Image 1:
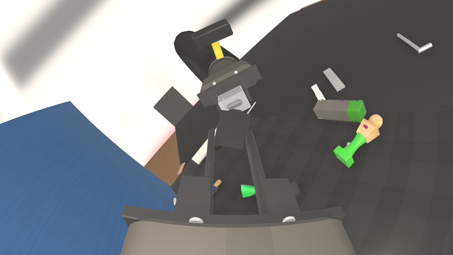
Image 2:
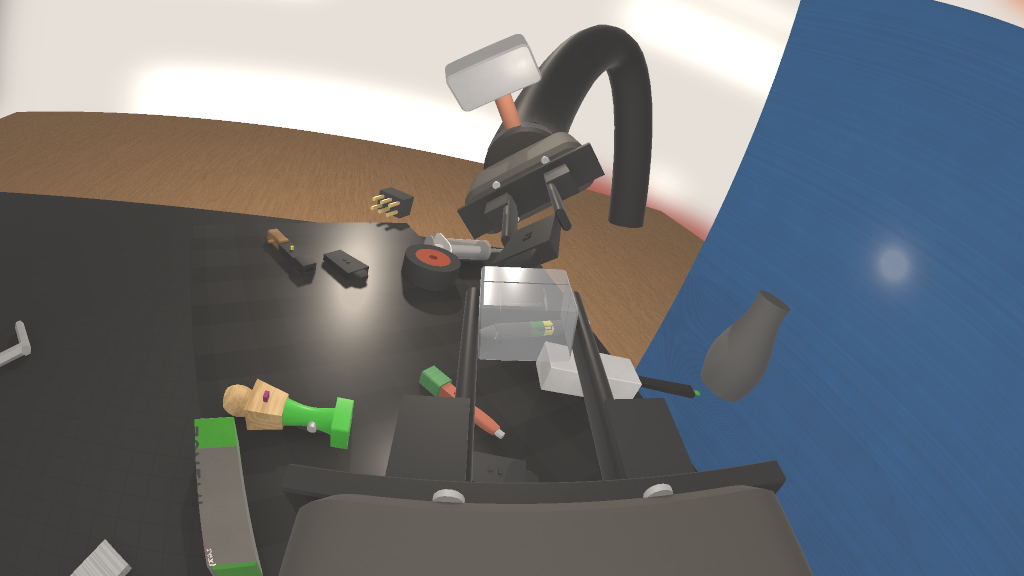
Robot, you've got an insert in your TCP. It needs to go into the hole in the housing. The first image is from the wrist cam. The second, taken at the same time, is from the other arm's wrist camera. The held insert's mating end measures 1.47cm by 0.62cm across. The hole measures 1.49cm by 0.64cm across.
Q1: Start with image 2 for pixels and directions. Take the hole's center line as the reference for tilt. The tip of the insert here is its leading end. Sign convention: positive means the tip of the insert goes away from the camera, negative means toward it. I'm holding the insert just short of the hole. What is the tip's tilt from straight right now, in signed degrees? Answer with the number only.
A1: -3.1
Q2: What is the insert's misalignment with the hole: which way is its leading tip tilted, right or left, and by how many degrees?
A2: Left, 13.6 degrees
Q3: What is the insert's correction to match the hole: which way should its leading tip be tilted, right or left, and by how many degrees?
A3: Right, 13.6 degrees
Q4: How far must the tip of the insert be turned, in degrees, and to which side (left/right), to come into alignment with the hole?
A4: 13.6 degrees, right
